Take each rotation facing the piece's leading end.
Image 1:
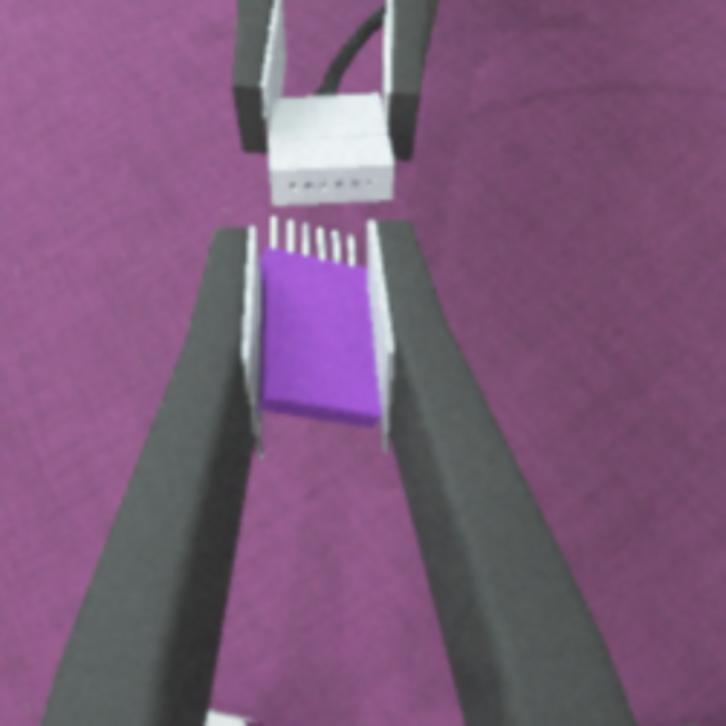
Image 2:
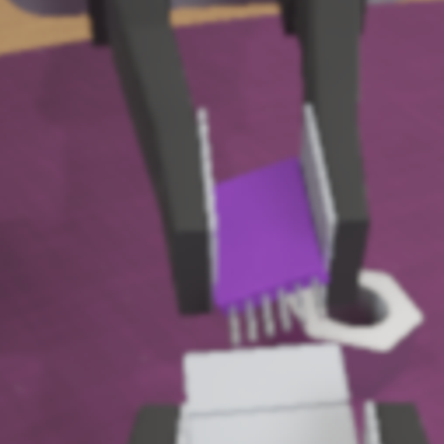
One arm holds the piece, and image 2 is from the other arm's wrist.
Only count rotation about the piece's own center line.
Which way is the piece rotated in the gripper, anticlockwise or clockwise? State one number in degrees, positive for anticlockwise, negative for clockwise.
21.5

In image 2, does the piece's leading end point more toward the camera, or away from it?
toward

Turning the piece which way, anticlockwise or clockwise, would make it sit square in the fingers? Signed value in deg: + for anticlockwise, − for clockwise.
-21.5
